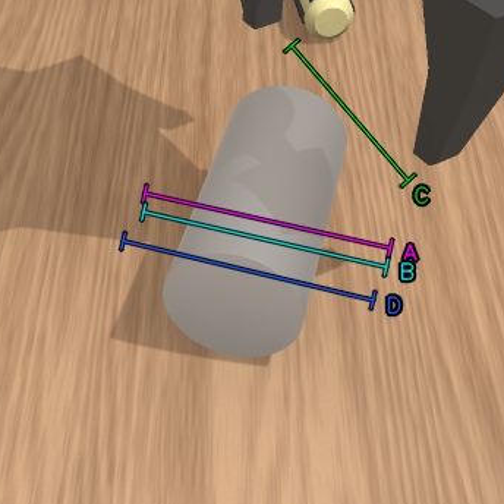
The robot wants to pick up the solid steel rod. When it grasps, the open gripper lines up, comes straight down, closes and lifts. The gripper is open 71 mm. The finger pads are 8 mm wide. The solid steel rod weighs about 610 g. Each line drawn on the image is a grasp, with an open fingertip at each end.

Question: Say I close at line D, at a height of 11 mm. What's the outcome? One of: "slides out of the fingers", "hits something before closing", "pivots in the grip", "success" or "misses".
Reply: success
